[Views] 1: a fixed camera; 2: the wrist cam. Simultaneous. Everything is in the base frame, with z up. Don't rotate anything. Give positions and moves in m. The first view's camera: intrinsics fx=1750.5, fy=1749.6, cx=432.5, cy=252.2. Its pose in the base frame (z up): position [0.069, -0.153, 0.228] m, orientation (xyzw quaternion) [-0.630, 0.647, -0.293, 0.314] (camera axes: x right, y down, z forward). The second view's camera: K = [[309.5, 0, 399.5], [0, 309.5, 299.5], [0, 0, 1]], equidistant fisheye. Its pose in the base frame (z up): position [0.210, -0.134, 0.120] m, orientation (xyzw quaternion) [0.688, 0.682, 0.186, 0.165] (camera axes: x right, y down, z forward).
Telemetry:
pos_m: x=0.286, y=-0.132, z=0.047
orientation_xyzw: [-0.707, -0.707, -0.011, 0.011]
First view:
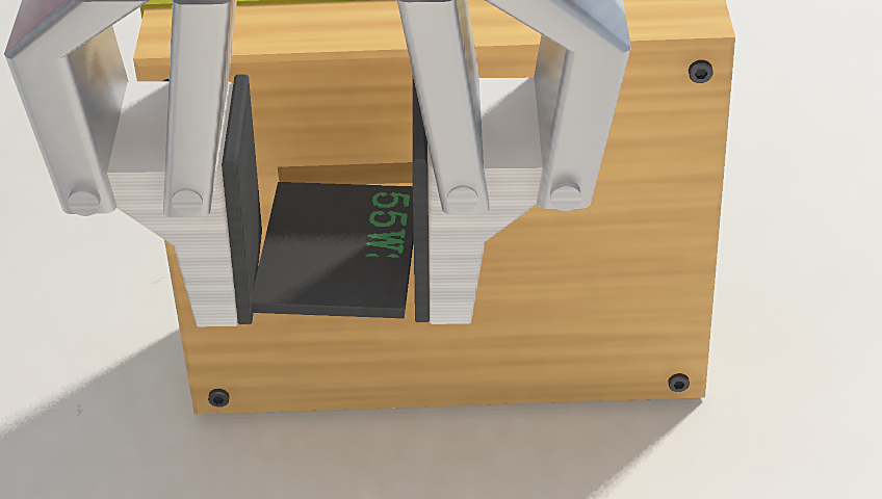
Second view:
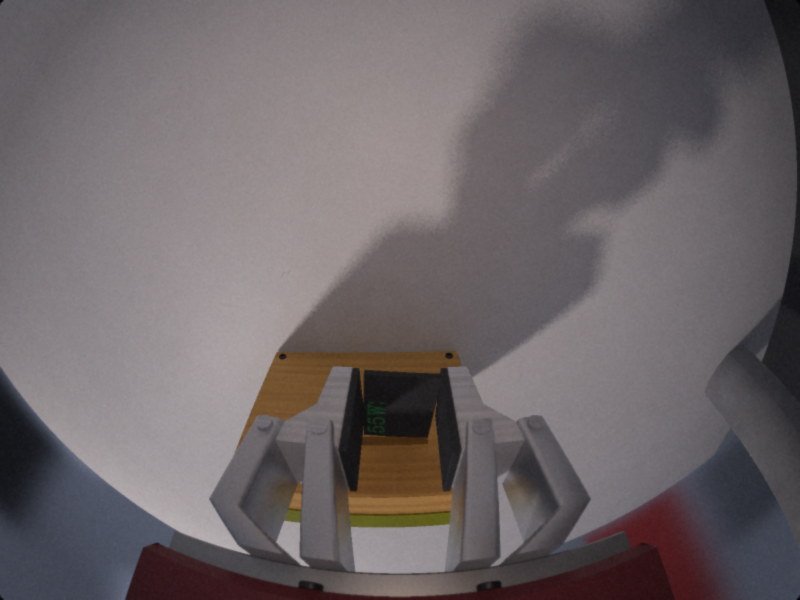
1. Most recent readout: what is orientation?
[-0.707, -0.707, -0.011, 0.011]

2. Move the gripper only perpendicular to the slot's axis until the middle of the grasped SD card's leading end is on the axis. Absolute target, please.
x=0.286, y=-0.133, z=0.047

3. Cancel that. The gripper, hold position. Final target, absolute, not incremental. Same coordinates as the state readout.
x=0.286, y=-0.132, z=0.047
